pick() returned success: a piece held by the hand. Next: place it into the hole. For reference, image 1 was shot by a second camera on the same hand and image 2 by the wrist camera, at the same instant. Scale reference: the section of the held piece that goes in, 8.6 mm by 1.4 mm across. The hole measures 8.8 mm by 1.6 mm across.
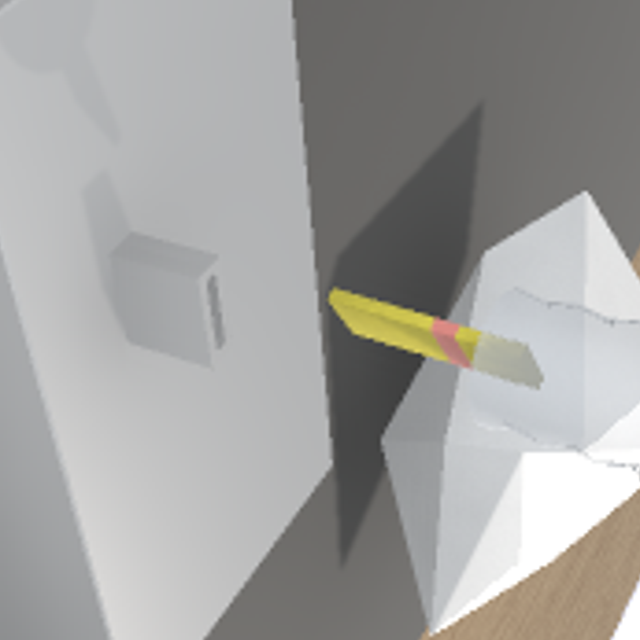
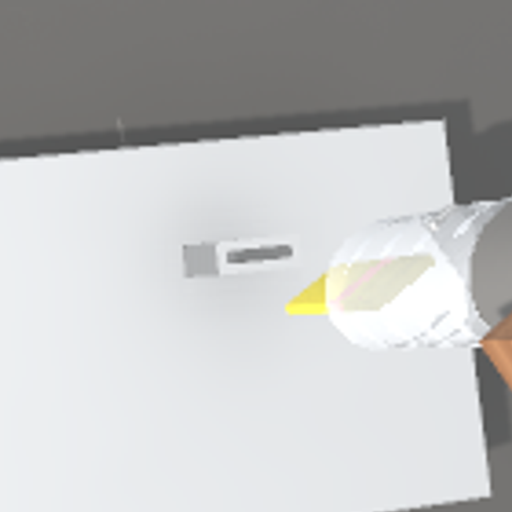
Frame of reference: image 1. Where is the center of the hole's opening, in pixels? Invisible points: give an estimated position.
(216, 313)

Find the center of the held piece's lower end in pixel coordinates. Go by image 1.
(343, 311)

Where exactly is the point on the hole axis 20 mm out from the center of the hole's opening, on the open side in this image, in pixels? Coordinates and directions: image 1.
(401, 367)

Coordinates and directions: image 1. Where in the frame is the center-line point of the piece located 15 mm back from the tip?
(487, 354)

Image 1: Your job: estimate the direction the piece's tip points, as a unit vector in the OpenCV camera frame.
[-0.83, -0.31, 0.47]

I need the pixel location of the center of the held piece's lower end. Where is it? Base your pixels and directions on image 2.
(312, 290)

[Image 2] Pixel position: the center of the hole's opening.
(259, 254)

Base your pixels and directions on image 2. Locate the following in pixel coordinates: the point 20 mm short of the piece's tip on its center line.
(407, 281)

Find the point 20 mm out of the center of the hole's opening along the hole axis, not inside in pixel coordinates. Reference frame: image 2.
(341, 247)

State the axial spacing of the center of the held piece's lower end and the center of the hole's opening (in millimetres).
12

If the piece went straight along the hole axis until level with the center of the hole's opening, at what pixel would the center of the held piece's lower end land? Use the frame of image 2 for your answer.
(267, 291)

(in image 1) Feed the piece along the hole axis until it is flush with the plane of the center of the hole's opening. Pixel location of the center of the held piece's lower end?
(240, 282)

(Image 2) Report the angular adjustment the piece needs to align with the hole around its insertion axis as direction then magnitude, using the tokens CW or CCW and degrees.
CW 30

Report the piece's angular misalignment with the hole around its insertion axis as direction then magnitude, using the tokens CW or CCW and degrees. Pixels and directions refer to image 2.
CCW 30

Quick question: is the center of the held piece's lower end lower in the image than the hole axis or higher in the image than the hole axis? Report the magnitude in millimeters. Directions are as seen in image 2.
5 mm lower

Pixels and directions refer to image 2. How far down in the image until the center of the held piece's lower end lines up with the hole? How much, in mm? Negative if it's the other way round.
-5

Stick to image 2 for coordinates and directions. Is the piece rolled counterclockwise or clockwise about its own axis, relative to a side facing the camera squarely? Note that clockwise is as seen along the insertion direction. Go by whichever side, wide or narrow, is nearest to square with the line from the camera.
counterclockwise
